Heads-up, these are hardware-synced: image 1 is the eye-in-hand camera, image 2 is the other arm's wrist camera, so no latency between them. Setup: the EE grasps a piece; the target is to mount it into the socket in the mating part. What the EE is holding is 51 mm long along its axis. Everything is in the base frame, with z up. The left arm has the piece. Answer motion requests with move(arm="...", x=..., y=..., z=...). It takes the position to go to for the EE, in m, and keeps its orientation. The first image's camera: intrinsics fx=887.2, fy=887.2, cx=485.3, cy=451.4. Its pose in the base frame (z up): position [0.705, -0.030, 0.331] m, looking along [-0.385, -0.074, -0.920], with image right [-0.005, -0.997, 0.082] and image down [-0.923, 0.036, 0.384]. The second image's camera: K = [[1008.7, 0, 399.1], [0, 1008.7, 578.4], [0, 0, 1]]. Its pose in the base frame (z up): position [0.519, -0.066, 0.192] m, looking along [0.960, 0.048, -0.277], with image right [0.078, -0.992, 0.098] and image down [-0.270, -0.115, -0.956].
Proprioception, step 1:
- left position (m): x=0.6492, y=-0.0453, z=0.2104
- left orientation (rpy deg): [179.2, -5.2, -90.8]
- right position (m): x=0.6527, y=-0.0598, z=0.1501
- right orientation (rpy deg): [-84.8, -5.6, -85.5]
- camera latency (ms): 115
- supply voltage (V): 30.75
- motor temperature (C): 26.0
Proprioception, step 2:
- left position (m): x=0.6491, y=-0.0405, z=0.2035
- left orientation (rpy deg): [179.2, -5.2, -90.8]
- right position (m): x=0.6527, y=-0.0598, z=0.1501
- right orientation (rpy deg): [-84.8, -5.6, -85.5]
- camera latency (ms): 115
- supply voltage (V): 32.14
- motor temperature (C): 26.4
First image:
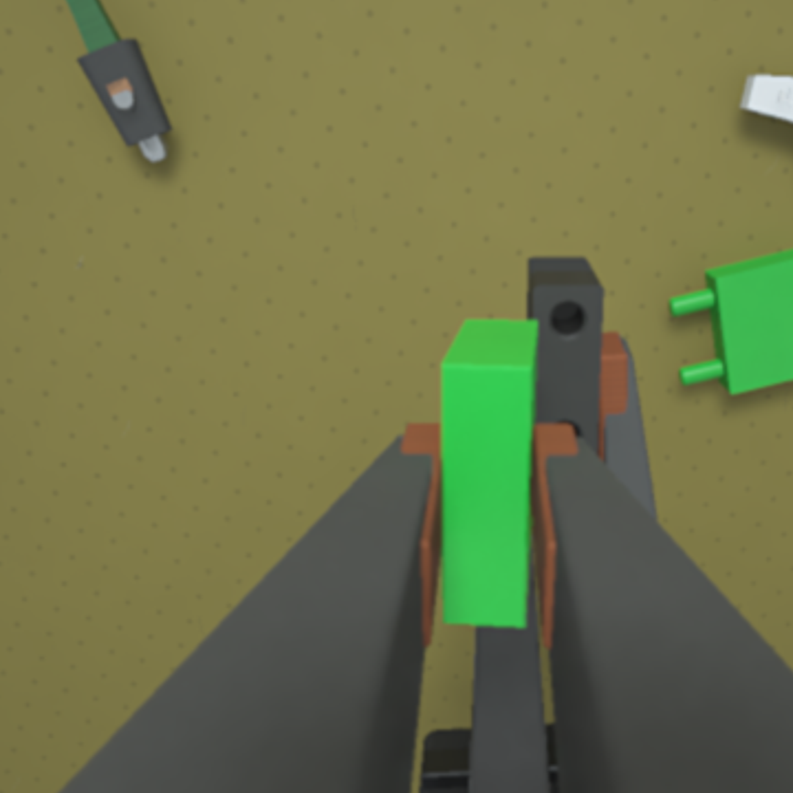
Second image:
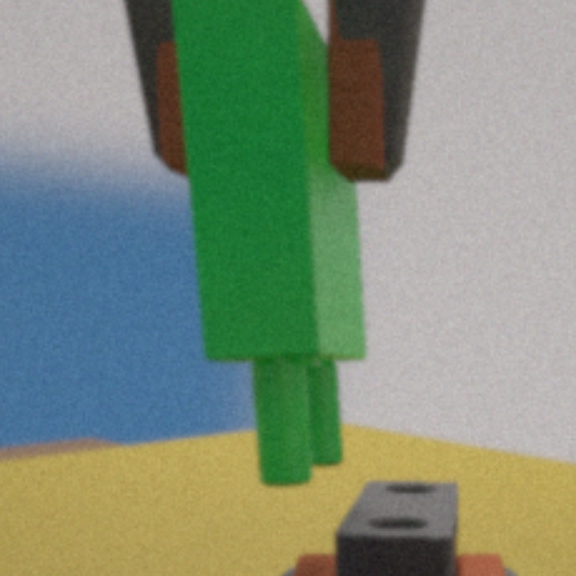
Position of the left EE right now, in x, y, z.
x=0.6491, y=-0.0405, z=0.2035
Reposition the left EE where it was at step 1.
move(arm="left", x=0.6492, y=-0.0453, z=0.2104)
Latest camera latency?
115 ms
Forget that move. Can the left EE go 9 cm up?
move(arm="left", x=0.6491, y=-0.0405, z=0.2935)
